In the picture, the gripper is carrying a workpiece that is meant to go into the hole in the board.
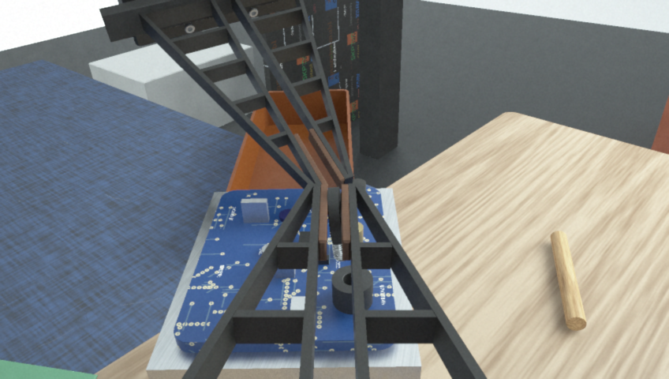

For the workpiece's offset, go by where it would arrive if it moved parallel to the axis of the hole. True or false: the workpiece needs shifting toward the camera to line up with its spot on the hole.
True

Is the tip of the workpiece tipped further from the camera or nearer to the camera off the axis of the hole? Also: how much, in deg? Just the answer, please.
7° further

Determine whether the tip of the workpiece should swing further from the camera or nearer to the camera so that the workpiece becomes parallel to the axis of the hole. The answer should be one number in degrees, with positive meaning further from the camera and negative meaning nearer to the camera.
-7
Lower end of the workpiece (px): (342, 255)
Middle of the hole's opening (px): (352, 278)
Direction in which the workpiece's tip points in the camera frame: [0.12, 0.77, 0.62]
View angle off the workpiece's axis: 44°
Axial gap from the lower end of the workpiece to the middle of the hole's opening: 6.4 mm
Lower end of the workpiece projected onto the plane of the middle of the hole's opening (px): (342, 272)
